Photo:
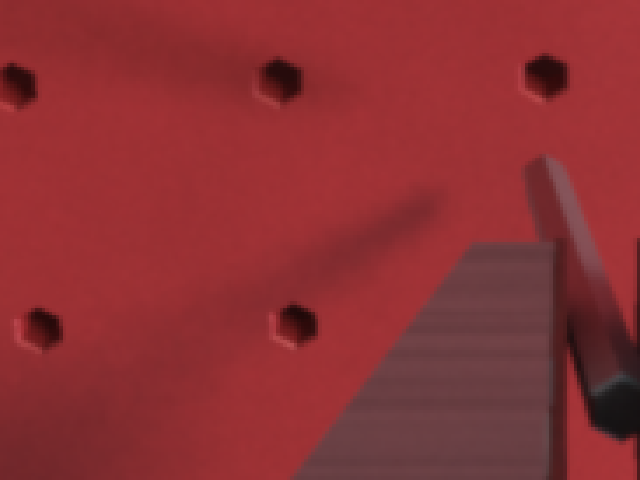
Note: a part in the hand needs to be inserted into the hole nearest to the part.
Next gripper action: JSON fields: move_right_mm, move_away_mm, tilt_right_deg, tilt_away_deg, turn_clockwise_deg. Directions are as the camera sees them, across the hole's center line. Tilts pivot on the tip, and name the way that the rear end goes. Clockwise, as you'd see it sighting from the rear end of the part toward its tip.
{"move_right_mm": -0.3, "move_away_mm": -4.1, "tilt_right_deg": -5, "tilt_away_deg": 14, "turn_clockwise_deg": -1}
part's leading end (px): [543, 175]
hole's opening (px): [543, 77]
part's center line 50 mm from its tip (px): [606, 364]
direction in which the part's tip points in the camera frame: [-0.09, -0.03, 1.00]
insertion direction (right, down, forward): [0.00, -0.27, 0.96]
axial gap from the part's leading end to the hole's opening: 11.5 mm
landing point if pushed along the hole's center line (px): [545, 119]
